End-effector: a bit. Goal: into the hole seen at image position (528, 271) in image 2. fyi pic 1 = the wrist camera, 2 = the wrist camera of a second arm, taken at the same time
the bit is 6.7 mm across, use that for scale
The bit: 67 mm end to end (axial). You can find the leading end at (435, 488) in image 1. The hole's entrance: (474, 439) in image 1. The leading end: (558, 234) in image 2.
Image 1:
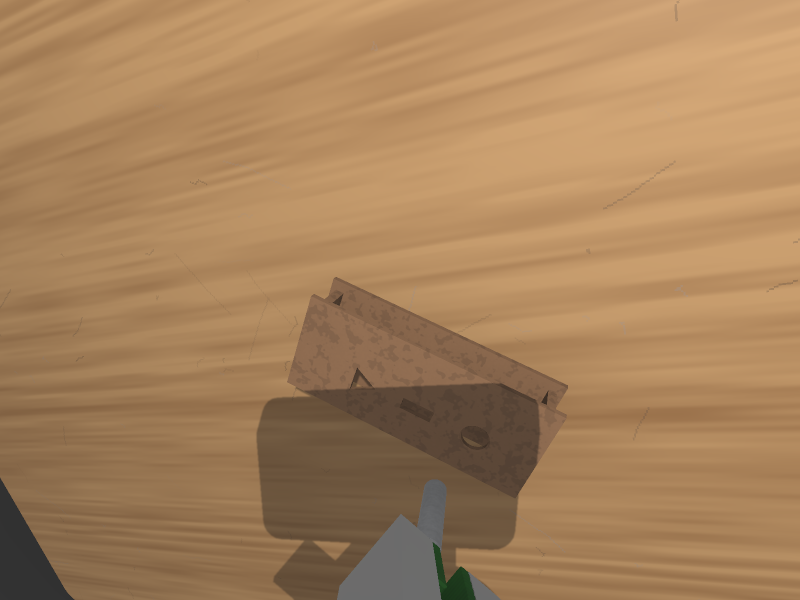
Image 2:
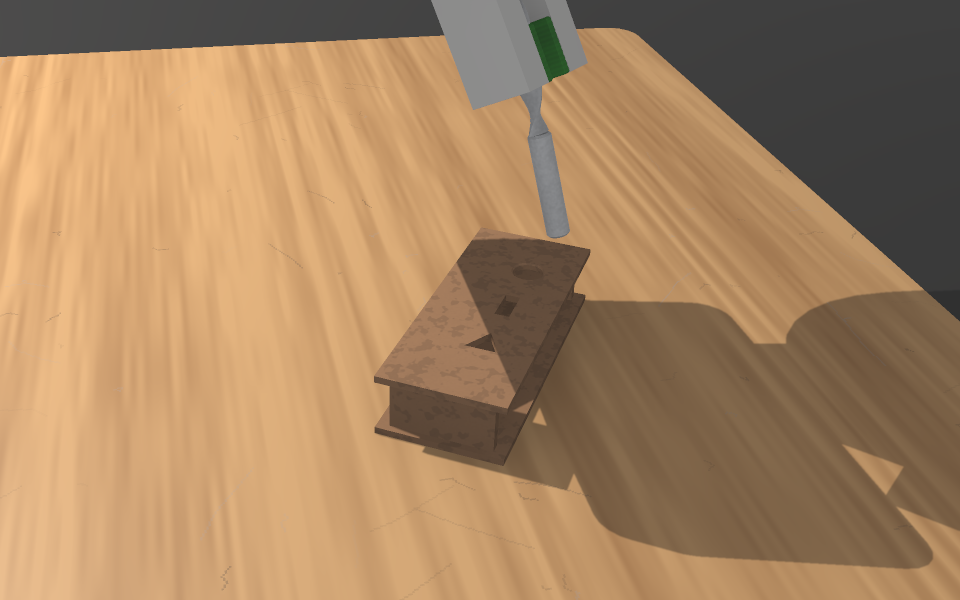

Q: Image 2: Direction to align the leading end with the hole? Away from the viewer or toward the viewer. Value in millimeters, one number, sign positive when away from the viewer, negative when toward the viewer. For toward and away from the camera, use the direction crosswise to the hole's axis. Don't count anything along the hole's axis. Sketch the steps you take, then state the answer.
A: Image 2: leading end at (558, 234), hole at (528, 271)
Image 1: leading end at (435, 488), hole at (474, 439)
Let g be the gap along the axis, d the offset away from image 2's camera, and s the offset to the right in image 2
s ≈ 8.0 mm
In image 2 it looks 11.1 mm out along the axis: 0.86 g + 0.51 d - 0.01 s = 11.1
In image 1 it looks -6.6 mm across the axis (right is positive): 1.0 d + 0.08 s = -6.6
Solving: g = 17.3 mm, d = -7.2 mm
Answer: 7.2
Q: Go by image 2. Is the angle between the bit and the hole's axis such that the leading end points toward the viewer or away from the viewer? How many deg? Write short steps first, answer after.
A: If it were straight, the bit would be seen about 61° from end-on
It's seen about 70° from end-on
Its tail end leans 70 - 61 = 9° away from the viewer, so its leading end points toward the viewer
Answer: 9 degrees toward
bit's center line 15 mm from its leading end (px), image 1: (431, 517)
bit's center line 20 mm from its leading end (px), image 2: (545, 168)
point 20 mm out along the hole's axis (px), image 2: (532, 212)
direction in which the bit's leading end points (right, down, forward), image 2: [0.21, 0.90, 0.38]
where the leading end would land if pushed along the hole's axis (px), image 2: (554, 286)
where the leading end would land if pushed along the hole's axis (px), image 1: (448, 452)
